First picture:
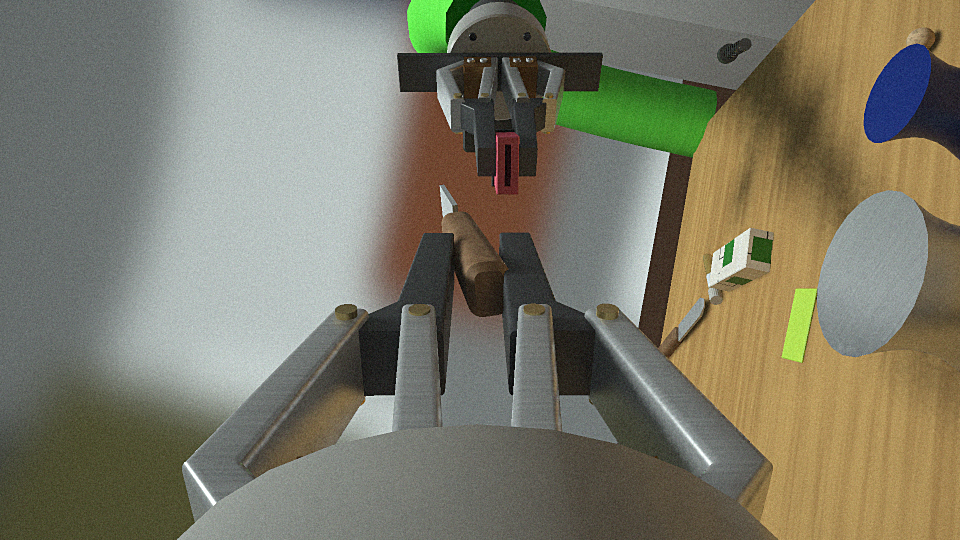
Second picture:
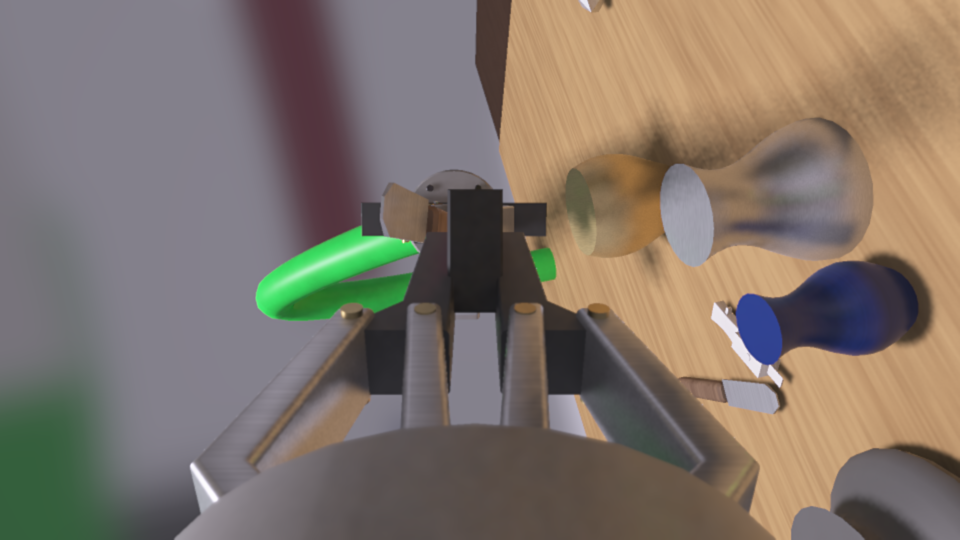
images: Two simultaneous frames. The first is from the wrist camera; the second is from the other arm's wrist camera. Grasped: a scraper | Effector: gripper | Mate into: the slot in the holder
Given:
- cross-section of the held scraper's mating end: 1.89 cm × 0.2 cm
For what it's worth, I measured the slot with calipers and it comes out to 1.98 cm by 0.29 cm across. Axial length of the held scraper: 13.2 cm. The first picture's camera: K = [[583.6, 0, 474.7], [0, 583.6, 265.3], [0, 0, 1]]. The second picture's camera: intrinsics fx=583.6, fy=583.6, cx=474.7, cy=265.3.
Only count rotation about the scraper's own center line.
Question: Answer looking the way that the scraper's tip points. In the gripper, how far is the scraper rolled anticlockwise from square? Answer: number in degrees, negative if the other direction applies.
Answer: 5.0
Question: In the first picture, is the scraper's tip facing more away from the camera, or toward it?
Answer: away
